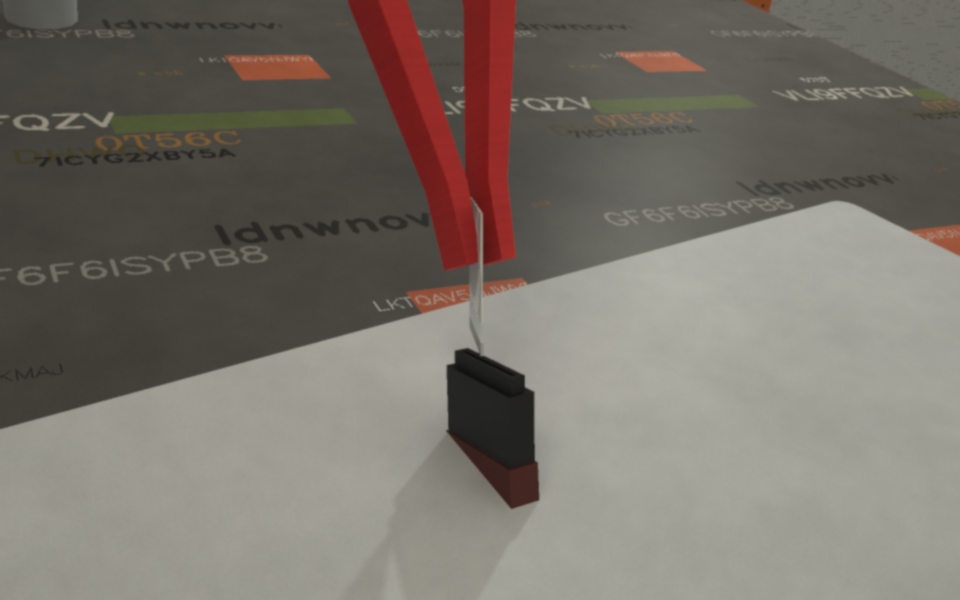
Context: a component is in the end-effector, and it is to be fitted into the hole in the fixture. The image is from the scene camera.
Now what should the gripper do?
Turn the component 24.8 deg anticlockwise, as seen from its rear end. Shift the component 3.6 mm to the right and 3.7 mm nearer to the camera. Then push it straight in.
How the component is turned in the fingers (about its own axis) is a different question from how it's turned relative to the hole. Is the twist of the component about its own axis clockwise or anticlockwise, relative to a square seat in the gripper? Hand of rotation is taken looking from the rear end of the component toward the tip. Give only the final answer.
clockwise
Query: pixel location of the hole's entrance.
(488, 362)
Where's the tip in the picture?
(476, 340)
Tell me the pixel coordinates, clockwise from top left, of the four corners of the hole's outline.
(461, 350), (466, 350), (516, 374), (512, 375)
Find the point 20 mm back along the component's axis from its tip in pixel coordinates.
(475, 278)
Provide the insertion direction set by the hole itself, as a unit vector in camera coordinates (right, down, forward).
[0.02, 0.96, 0.26]
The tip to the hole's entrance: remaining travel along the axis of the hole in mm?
5.8 mm
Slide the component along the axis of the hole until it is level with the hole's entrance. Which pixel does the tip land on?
(476, 358)
